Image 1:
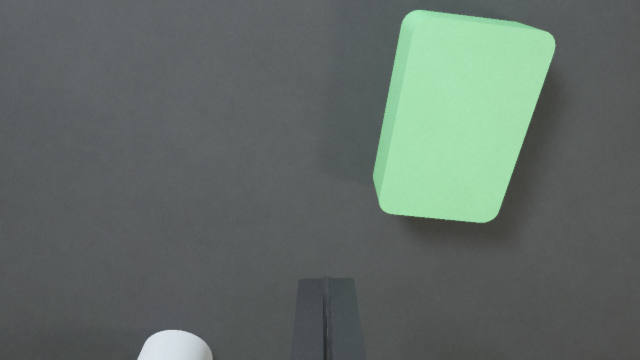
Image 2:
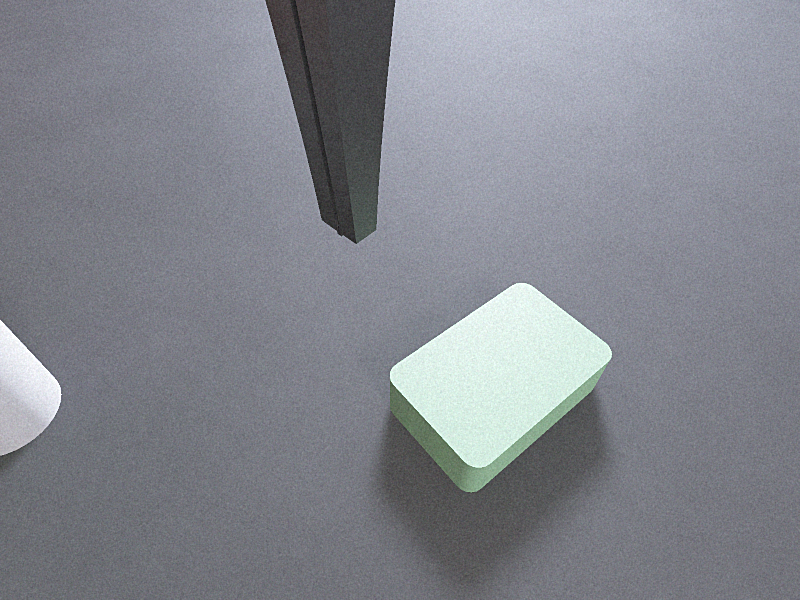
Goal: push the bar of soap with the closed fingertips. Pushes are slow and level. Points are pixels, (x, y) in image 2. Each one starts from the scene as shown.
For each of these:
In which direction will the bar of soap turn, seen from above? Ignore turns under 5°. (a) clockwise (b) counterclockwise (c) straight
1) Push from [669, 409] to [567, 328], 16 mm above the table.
b
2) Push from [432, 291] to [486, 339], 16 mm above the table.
a
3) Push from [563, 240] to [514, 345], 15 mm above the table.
c
